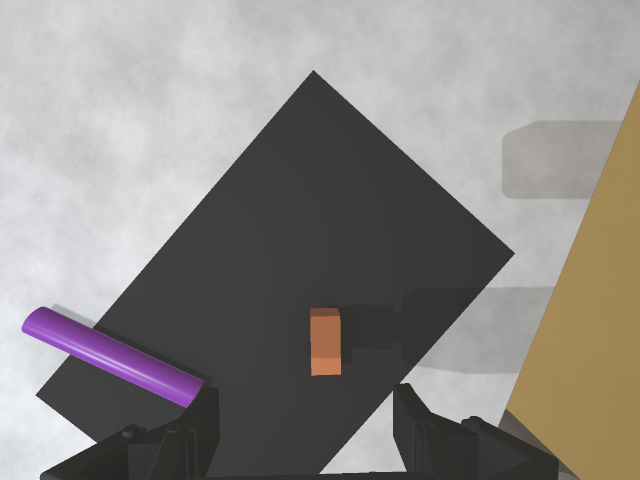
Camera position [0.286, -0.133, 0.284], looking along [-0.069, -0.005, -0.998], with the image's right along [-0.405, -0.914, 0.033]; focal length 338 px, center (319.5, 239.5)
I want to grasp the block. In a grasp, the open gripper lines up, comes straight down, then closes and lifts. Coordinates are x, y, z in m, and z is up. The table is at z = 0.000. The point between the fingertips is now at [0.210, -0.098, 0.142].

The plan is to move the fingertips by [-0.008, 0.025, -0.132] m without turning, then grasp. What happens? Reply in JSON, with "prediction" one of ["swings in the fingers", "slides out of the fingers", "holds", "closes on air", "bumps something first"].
{"prediction": "bumps something first"}
